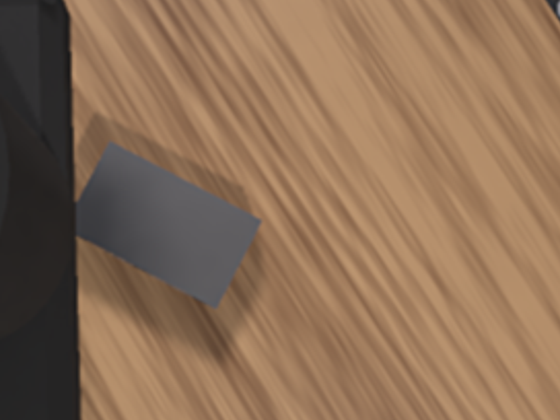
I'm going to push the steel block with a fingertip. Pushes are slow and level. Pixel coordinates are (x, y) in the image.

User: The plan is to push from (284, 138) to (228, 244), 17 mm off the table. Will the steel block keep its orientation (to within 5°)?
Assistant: No
